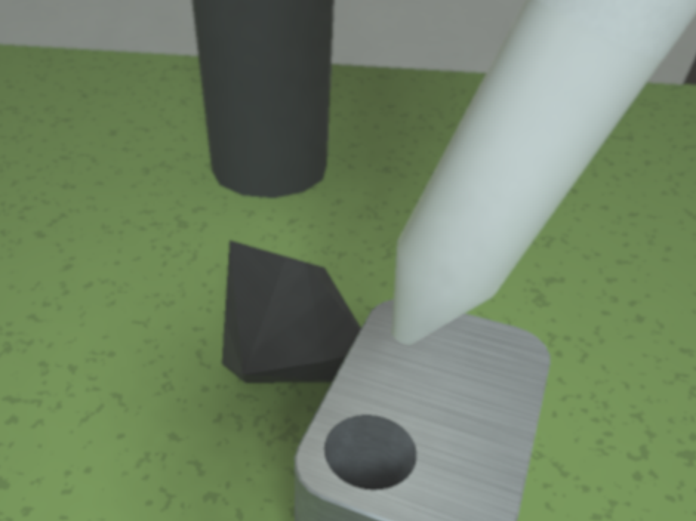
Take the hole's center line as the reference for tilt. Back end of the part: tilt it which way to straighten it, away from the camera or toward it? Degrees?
Toward the camera, 7.3°
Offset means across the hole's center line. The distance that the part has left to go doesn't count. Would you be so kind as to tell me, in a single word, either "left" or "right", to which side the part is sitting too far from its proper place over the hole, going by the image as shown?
right
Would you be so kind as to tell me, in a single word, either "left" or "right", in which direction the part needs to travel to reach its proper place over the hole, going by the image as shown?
left
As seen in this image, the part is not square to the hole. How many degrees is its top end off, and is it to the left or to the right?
18.0 degrees, to the right
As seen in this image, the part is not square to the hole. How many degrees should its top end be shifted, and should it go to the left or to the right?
18.0 degrees, to the left
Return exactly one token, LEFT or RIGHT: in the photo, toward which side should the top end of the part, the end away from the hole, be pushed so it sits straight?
LEFT
